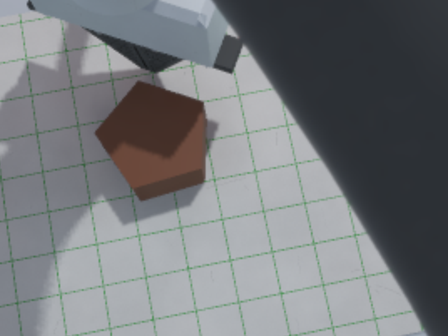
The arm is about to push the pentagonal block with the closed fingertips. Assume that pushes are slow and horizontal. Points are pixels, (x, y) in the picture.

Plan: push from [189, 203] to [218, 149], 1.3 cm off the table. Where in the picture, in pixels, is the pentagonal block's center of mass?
[157, 142]

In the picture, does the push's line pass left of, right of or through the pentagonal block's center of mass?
Right of it

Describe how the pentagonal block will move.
It slides, and turns counterclockwise by about 35° (seen from above).
